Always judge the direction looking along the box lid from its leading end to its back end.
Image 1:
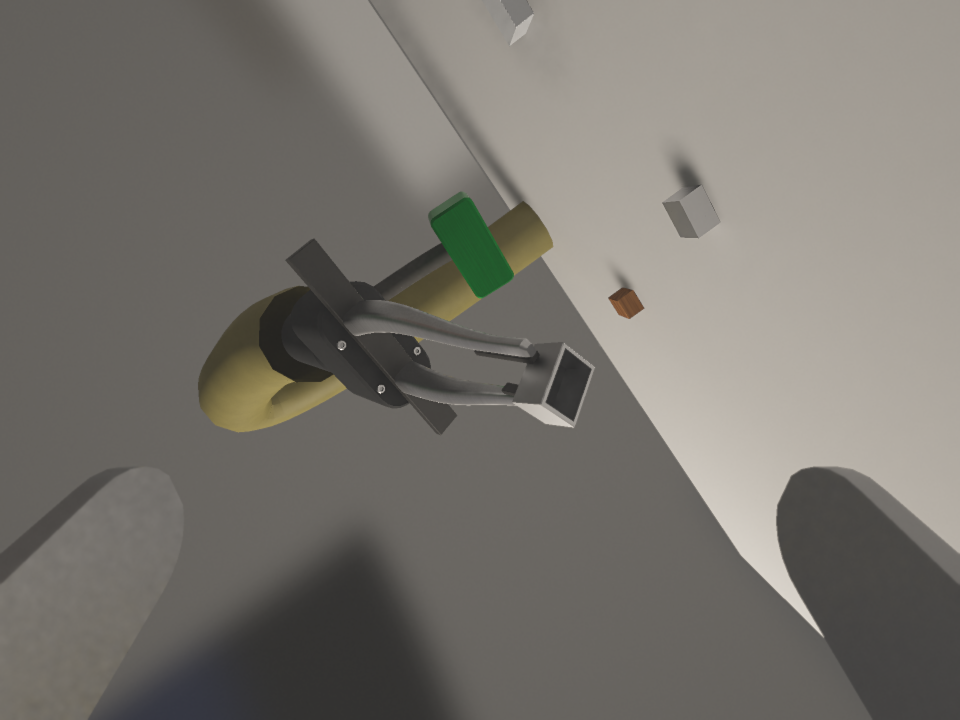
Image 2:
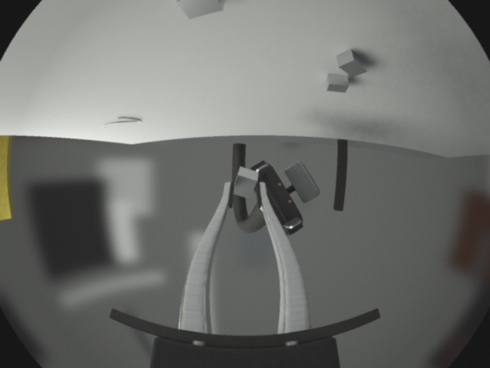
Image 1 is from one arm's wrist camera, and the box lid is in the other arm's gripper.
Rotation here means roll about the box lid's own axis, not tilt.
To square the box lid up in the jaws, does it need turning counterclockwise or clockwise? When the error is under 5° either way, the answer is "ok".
Clockwise
